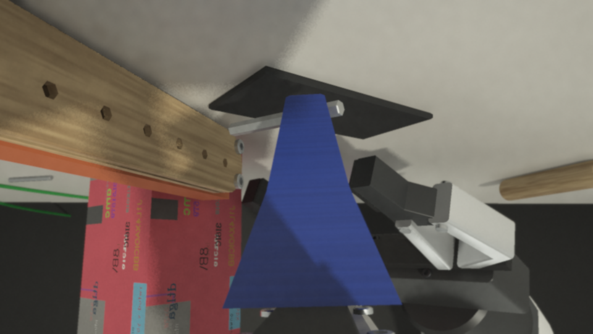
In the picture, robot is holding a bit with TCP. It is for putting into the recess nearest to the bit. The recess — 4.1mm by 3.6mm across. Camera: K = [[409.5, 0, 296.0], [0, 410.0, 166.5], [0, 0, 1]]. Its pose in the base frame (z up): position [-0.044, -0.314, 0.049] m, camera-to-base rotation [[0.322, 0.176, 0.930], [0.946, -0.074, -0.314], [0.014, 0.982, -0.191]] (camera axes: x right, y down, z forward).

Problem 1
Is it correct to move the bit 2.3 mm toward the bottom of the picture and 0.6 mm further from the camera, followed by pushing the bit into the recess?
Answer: No. That move goes the wrong way. Swing the bit's rear end 4 deg toward the bottom of the picture and 18 deg further from the camera, pivoting on its tip. Move the bit 2.3 mm toward the top of the picture and 0.6 mm further from the camera. Then slide it straight in.
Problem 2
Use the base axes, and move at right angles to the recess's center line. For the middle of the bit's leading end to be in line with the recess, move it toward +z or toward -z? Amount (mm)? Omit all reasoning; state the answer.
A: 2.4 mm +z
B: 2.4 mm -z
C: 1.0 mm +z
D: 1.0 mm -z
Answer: B
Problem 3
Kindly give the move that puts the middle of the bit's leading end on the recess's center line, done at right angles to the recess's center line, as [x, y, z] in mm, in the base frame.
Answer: [-0.2, 0.0, -2.4]
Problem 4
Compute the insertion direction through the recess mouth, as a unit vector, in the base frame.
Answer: [-0.03, -1.00, 0.00]
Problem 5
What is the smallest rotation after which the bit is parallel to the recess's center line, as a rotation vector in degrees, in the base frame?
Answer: [-1, 0, -19]
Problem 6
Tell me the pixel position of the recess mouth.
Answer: (147, 130)
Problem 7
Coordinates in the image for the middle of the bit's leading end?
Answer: (232, 130)
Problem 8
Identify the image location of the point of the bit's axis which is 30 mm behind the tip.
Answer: (327, 110)
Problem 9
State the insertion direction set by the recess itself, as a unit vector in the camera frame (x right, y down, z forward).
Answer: [-0.96, 0.07, 0.28]
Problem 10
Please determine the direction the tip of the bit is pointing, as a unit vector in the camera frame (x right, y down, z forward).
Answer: [-0.81, 0.10, 0.57]
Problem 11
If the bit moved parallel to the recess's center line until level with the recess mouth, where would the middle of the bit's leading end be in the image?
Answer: (147, 138)
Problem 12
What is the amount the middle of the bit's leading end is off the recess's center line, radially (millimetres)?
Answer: 2.4 mm
